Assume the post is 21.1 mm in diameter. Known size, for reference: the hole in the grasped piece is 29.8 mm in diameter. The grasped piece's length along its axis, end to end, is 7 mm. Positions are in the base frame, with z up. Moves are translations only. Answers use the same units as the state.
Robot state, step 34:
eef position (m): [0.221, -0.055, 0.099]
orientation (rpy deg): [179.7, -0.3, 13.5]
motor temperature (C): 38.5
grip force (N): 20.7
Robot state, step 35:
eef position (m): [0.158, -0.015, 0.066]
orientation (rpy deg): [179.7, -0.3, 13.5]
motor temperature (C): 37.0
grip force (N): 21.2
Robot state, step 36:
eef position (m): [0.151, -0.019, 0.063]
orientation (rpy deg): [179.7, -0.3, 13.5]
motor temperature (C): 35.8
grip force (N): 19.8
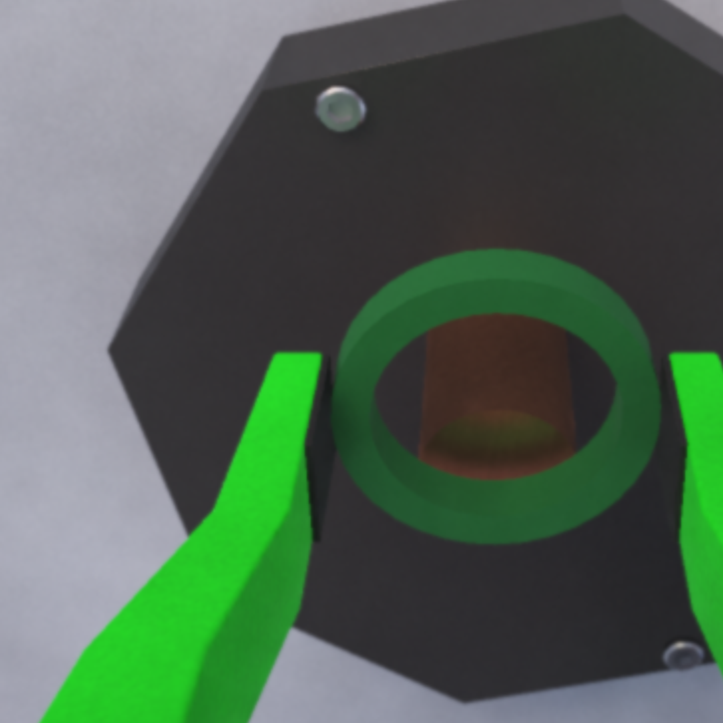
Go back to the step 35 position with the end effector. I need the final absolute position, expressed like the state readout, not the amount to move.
[0.158, -0.015, 0.066]
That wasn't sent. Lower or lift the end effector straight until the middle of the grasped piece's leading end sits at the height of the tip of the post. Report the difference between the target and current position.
[0.000, 0.000, -0.004]
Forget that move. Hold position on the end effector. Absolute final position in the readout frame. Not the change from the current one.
[0.151, -0.019, 0.063]
